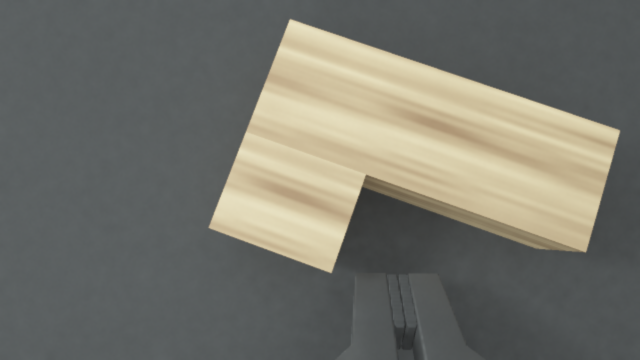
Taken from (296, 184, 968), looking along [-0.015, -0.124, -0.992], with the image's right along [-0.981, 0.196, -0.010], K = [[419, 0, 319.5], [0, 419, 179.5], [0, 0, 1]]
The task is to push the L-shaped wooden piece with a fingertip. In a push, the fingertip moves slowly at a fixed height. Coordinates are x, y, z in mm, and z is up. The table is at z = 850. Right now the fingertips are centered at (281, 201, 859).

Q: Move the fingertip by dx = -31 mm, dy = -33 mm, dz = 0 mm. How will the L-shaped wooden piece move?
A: It slides, and turns counterclockwise by about 25° (seen from above).

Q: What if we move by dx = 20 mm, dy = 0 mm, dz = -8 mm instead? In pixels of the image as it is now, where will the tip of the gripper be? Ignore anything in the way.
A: (316, 297)
